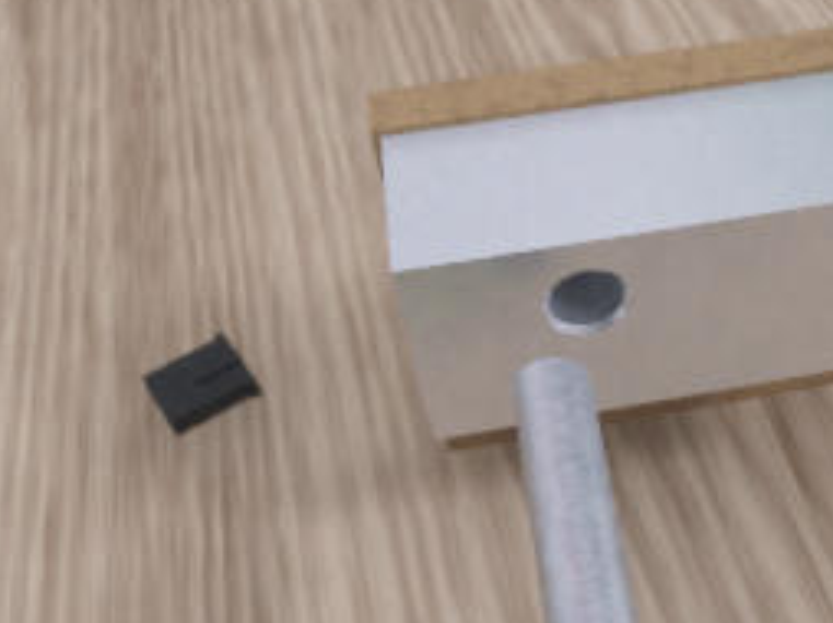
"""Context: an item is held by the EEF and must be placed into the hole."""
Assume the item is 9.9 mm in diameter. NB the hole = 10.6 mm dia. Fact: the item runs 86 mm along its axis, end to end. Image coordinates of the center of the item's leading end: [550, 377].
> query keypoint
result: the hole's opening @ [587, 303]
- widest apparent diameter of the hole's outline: 78 px
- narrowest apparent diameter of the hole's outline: 53 px
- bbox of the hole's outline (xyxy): [549, 275, 626, 329]
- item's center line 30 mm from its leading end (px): [585, 588]
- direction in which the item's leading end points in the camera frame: [-0.17, -0.72, 0.67]
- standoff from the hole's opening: 11.9 mm
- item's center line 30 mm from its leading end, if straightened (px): [592, 587]
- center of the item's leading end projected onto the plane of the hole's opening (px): [536, 310]

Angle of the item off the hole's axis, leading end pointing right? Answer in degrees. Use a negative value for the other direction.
1
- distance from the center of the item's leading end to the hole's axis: 7.0 mm
